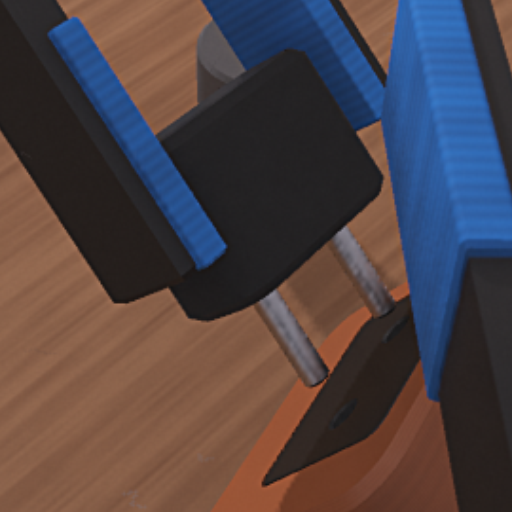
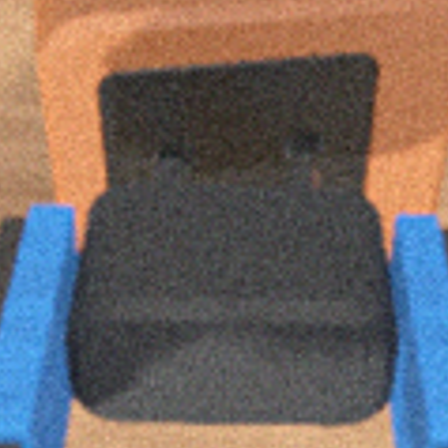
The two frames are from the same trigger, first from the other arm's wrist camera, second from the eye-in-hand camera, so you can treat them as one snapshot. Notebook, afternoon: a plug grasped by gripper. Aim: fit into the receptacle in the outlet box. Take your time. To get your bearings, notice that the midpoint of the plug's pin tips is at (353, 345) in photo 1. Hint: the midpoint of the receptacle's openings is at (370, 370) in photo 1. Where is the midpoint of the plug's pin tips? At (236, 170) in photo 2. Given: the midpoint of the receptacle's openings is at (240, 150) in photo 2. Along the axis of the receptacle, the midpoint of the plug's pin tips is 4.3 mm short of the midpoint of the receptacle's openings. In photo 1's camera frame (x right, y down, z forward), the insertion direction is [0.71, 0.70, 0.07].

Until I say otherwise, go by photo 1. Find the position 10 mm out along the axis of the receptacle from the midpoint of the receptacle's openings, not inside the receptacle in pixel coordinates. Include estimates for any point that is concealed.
(324, 325)
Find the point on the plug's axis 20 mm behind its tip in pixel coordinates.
(284, 237)
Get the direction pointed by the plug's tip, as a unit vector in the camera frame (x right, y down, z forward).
[0.54, 0.84, 0.08]
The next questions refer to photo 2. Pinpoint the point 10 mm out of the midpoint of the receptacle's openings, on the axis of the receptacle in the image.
(251, 196)
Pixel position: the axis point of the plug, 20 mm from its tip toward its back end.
(235, 253)
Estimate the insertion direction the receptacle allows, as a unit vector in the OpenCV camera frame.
[-0.19, -0.74, 0.64]
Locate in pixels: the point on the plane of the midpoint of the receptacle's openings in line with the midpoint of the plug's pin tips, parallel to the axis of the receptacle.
(232, 151)
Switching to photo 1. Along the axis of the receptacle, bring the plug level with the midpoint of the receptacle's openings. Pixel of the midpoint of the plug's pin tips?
(373, 365)
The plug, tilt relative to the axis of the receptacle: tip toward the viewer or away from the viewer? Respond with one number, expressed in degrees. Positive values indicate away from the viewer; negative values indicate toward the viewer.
1
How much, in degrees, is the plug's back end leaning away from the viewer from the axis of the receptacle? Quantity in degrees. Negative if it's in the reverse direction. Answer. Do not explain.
-1
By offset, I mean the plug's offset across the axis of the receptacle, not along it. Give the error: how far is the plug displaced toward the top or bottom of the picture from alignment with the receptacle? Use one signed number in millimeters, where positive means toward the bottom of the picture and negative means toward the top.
-1.0 mm
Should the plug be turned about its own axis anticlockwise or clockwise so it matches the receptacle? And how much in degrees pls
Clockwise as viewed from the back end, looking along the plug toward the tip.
anticlockwise, 1 deg
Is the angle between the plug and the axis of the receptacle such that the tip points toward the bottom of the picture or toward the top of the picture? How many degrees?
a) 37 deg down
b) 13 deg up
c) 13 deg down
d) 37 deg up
c
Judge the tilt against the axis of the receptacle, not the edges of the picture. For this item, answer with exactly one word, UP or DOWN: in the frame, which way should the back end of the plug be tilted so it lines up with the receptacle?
DOWN
